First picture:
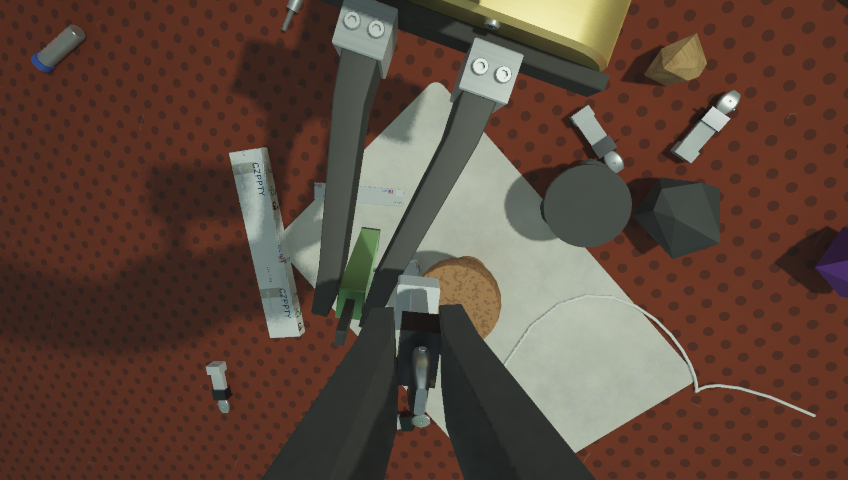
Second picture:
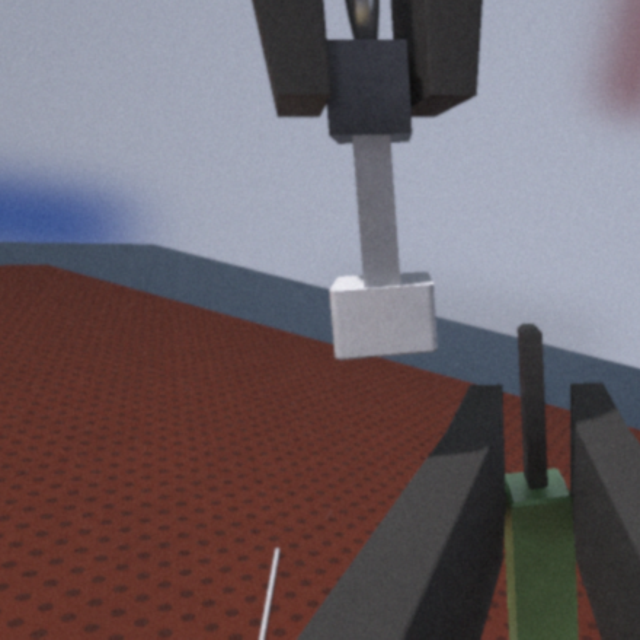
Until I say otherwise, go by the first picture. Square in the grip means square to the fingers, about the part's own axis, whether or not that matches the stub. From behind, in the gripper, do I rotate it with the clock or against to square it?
against
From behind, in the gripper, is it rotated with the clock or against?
with
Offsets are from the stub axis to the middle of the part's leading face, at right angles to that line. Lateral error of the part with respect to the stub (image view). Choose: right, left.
Right
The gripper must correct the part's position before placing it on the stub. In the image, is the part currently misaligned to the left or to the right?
To the right
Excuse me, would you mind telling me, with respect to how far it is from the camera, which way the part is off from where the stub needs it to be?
Too near the camera
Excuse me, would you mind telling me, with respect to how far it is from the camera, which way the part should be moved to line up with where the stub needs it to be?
Farther from the camera
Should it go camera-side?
No.
